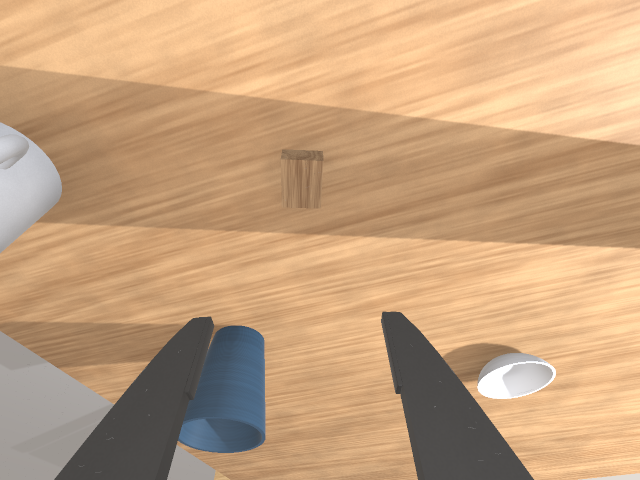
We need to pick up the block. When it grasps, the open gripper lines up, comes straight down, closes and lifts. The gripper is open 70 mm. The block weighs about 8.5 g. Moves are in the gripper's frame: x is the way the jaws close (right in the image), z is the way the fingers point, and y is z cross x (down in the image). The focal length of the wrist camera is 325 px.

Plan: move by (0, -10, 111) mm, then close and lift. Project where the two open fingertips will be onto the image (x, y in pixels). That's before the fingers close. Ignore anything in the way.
(249, 174) and (354, 171)

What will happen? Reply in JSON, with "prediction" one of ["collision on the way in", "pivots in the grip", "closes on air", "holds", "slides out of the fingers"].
{"prediction": "holds"}

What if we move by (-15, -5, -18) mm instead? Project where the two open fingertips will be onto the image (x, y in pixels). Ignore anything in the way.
(156, 354) and (349, 348)

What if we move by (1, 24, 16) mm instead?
(234, 324) and (374, 320)

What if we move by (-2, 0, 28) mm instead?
(222, 273) and (366, 269)

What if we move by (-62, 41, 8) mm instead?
(114, 362) and (250, 358)

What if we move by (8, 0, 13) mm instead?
(237, 296) and (394, 291)

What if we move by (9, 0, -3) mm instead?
(233, 325) and (404, 320)
